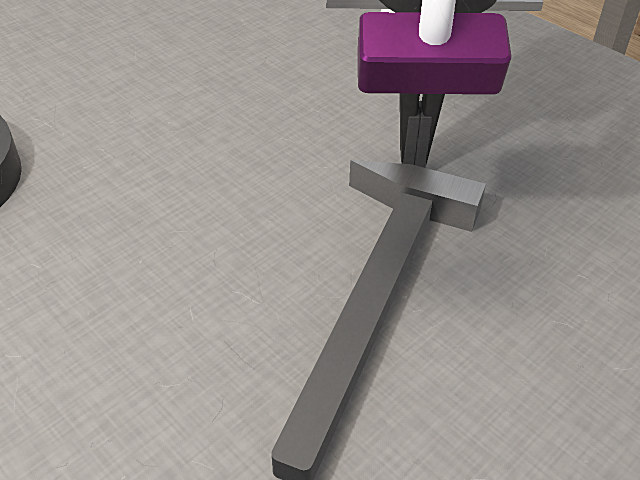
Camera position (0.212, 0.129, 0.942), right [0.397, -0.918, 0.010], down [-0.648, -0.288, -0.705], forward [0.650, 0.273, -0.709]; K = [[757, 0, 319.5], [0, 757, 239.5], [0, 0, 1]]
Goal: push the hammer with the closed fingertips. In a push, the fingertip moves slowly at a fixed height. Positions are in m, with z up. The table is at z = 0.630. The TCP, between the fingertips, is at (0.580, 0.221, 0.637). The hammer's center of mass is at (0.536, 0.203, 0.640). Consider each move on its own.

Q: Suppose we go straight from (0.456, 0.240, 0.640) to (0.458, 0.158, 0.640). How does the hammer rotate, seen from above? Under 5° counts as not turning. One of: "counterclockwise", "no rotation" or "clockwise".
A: counterclockwise

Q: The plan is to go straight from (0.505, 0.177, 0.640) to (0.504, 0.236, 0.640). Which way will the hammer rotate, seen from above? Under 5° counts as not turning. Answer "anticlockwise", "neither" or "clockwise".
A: clockwise

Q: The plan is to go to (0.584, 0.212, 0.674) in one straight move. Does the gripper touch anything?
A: No
